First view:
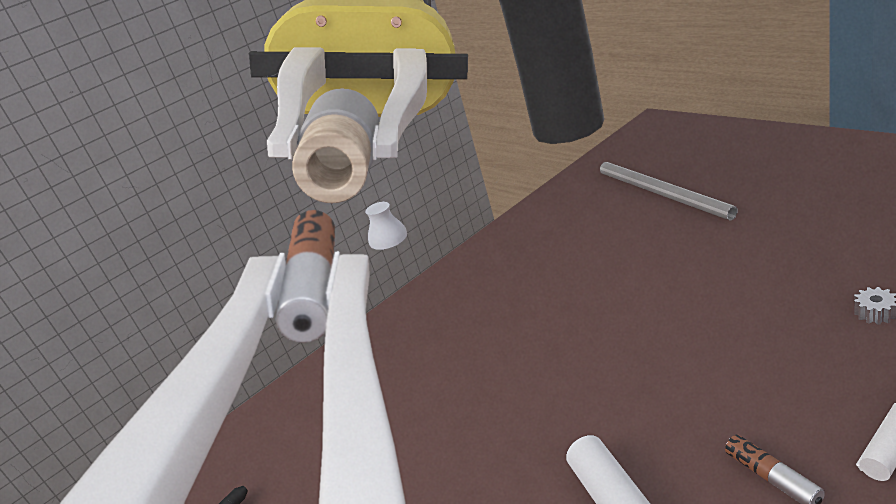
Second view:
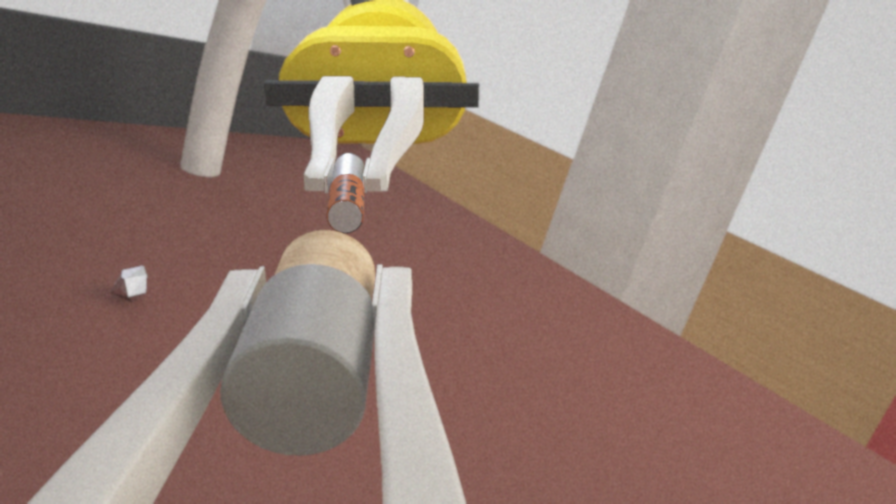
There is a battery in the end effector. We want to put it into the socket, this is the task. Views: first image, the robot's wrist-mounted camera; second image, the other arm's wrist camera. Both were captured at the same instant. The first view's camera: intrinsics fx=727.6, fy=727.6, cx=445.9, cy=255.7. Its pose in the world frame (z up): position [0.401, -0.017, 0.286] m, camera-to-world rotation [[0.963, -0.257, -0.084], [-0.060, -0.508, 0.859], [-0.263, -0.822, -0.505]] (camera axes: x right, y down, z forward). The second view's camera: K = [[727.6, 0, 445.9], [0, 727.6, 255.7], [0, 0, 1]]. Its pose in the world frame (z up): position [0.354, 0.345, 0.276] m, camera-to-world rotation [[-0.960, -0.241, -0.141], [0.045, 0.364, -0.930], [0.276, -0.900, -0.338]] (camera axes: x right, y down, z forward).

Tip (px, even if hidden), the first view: (314, 228)
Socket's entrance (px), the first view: (329, 169)
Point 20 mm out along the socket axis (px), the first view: (322, 193)
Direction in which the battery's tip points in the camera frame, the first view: [-0.11, -0.45, 0.89]
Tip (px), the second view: (345, 217)
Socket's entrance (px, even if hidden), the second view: (327, 273)
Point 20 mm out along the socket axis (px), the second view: (337, 238)
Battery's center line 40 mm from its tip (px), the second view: (349, 172)
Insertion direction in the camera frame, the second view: [0.02, 0.43, -0.90]
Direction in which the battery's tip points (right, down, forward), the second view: [0.09, 0.42, -0.90]
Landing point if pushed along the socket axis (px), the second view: (328, 280)
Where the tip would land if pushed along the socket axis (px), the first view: (330, 175)

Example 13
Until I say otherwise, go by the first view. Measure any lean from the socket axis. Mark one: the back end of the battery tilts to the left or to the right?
right

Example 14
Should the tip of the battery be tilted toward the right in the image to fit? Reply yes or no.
yes

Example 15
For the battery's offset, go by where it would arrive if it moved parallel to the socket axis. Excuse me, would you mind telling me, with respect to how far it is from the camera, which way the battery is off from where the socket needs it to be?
Too far from the camera

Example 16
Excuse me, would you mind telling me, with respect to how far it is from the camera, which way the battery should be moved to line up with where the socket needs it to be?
Nearer the camera
